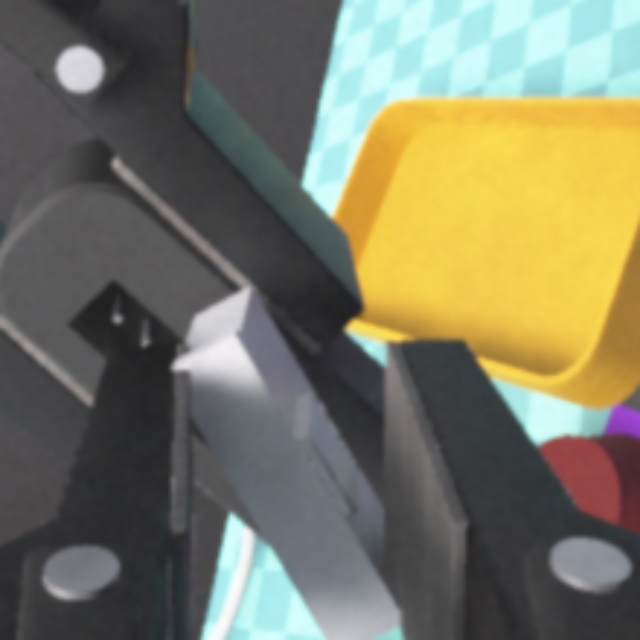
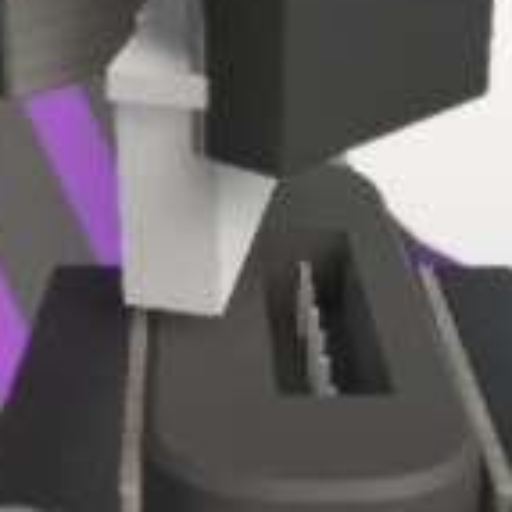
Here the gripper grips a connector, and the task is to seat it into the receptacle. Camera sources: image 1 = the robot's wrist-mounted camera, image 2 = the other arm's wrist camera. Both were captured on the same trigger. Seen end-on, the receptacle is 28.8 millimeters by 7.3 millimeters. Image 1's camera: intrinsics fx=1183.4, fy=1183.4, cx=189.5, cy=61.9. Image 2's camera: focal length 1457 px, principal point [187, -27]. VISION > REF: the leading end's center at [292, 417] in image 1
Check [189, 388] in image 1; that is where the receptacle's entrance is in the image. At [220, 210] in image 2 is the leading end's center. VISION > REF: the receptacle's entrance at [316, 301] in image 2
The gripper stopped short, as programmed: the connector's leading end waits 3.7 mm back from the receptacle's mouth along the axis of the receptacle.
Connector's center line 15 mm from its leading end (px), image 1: [286, 482]
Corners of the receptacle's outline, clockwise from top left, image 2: [255, 229], [345, 229], [395, 395], [277, 395]
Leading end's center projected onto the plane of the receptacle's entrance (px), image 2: [220, 256]
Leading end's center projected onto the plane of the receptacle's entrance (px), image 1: [290, 398]
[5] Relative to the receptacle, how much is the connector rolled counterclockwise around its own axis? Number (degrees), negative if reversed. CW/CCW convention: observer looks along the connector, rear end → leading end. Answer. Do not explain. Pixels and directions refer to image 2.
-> -15
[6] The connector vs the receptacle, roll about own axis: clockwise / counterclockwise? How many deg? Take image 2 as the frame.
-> Clockwise, 15 degrees
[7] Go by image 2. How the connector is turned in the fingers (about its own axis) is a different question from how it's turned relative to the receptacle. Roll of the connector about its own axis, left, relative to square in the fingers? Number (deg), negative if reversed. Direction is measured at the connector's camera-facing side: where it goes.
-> -30
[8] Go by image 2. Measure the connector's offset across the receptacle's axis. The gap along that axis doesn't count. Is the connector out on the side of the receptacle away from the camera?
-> Yes
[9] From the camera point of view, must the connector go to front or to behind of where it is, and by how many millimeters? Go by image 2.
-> To front, 8.1 mm
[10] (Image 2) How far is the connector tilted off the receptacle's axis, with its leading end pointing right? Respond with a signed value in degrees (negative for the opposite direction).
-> 1
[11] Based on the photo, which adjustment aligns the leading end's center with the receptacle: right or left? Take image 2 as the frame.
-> Right
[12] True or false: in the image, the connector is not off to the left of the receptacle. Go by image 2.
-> False
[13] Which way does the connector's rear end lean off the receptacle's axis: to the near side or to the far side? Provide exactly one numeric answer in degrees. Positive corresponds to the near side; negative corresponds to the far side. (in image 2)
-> 10
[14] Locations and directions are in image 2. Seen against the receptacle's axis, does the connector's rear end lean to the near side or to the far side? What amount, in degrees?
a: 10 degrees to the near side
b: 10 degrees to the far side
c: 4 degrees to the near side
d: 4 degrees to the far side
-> a
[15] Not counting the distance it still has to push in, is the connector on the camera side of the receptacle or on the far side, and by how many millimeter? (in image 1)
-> On the far side, 1.8 mm.
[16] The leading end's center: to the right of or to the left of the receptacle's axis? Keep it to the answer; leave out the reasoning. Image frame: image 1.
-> Right
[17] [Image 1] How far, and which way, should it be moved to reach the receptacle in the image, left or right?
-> 10.6 mm left
